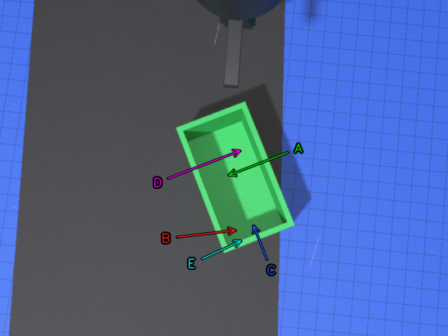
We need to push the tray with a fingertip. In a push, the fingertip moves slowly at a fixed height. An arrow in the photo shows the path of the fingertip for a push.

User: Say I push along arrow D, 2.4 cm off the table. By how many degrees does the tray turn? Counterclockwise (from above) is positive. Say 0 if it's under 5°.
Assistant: -41
